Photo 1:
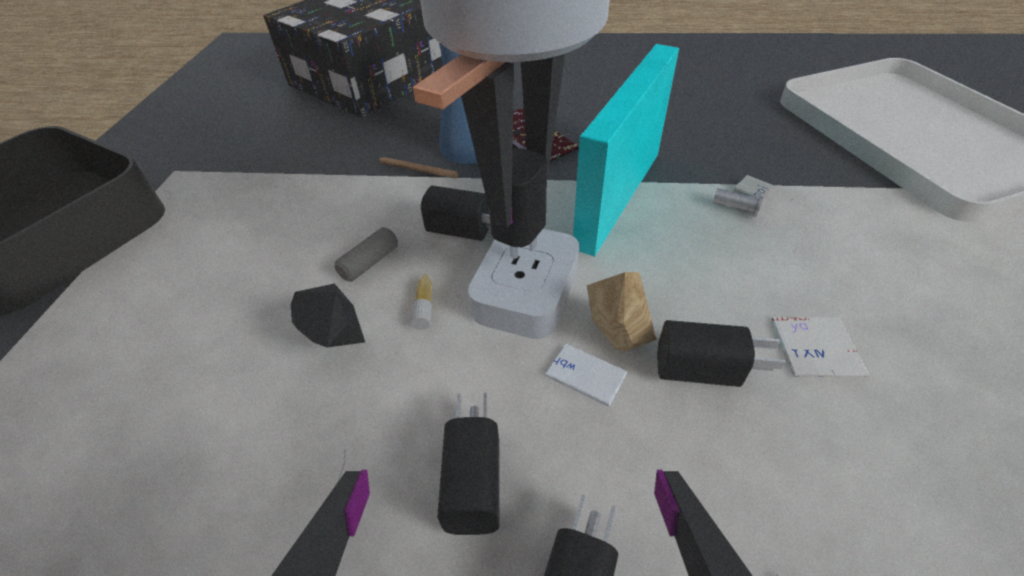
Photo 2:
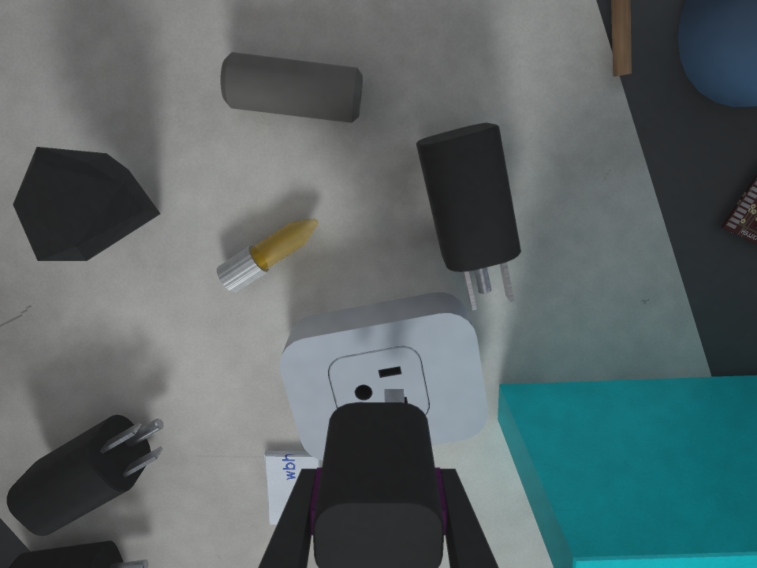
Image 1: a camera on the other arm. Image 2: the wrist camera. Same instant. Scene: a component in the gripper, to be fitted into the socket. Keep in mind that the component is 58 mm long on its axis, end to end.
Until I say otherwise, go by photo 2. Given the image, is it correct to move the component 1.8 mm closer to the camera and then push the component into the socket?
Not yet. That move goes the wrong way. Turn the component 11° counterclockwise, as seen from its tail end. Shift the component 1.8 mm farther from the camera. Then slide it straight in.
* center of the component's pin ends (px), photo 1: [519, 250]
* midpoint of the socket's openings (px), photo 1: [522, 268]
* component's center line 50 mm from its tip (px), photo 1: [517, 177]
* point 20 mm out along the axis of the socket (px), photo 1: [522, 243]
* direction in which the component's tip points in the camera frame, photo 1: [0.03, 0.68, 0.73]
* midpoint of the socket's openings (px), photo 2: [379, 389]
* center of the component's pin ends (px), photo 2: [378, 406]
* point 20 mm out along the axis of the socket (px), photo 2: [379, 421]
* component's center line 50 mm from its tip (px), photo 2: [378, 519]
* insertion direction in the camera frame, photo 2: [0.00, -0.33, 0.94]
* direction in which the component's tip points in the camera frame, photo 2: [0.00, -0.33, 0.94]
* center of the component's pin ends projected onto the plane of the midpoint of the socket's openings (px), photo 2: [378, 385]
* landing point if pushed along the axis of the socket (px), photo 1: [520, 267]
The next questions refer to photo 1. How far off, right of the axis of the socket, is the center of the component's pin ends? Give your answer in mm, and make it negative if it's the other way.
-1.7
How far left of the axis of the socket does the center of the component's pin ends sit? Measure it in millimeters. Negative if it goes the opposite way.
+1.7
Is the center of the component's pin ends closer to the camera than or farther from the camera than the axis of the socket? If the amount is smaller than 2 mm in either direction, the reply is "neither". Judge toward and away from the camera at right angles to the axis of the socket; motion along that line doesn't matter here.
neither
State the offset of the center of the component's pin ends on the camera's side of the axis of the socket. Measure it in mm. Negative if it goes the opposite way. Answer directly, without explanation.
-0.6
